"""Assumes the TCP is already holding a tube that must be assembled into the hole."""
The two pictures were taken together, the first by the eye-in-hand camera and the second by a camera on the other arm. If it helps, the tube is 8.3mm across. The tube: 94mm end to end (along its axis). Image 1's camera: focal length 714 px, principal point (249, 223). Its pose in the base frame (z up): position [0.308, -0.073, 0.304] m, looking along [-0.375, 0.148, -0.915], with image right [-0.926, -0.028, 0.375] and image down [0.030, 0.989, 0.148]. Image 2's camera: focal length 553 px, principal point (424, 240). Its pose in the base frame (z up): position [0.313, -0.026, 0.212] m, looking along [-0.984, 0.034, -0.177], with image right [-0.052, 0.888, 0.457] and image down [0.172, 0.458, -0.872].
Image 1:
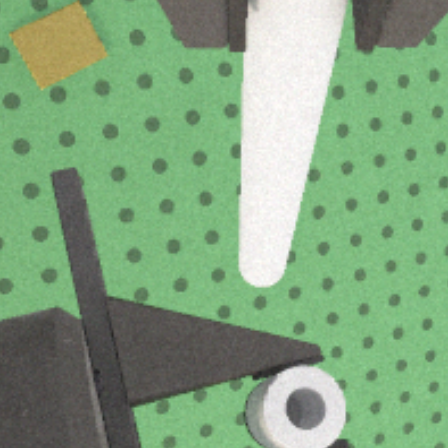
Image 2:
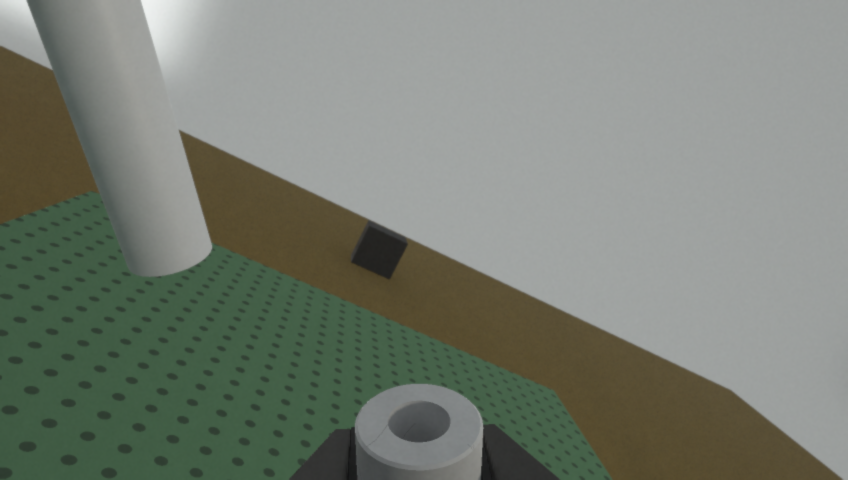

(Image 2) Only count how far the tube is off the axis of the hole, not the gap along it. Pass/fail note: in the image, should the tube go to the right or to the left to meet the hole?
To the right

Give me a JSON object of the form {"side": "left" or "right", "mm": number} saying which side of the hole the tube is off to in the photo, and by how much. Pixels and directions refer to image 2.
{"side": "left", "mm": 27.5}

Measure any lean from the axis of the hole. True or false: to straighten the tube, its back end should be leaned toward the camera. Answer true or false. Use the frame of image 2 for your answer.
false

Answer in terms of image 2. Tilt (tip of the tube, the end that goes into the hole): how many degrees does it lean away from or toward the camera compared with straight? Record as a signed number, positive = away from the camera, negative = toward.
7°

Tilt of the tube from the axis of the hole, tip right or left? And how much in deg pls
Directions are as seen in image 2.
6° right

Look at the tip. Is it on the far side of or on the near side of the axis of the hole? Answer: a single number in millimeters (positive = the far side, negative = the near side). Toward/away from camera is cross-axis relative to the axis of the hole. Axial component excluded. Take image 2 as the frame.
-3.6

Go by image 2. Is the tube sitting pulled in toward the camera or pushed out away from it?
Pulled in toward the camera, 3.6 mm.
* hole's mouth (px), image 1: (305, 408)
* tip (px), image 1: (262, 264)
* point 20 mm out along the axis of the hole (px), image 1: (331, 402)
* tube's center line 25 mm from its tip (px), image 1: (268, 215)
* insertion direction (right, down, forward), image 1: [-0.17, 0.30, 0.94]
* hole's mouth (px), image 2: (419, 420)
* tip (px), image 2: (170, 255)
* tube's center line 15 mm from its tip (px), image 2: (124, 114)
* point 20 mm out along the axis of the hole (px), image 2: (419, 291)
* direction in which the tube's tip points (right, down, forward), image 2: [0.07, 0.87, 0.48]
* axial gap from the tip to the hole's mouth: 28.9 mm
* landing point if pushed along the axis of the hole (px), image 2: (208, 471)
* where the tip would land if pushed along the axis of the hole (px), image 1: (237, 296)

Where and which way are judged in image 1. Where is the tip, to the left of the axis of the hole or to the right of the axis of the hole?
left

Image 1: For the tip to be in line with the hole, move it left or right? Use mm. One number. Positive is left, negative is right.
-14.6
